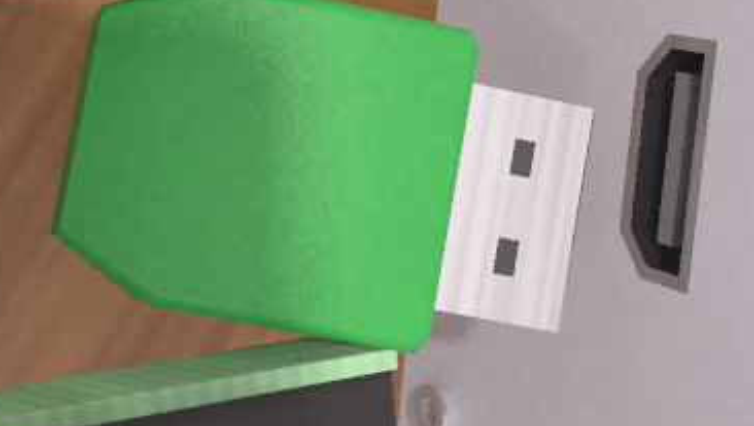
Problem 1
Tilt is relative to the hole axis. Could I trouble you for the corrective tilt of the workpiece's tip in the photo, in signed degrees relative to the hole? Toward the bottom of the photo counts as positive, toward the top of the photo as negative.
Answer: -13°

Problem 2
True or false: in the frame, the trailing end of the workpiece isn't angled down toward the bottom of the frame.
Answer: True

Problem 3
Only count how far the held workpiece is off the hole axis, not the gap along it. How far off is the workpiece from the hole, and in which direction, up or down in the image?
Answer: 3.7 mm down

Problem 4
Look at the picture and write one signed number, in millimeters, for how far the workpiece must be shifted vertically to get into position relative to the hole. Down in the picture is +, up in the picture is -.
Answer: -3.7 mm

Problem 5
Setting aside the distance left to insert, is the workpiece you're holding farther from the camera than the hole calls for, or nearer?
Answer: Farther

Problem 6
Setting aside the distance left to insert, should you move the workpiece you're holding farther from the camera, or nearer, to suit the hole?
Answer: Nearer

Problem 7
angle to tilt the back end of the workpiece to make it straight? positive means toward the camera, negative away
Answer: +18°

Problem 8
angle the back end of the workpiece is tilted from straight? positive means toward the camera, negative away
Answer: -18°

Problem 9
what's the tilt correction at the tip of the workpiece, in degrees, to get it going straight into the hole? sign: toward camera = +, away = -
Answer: -18°

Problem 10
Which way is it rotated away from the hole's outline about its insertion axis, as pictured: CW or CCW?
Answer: CCW
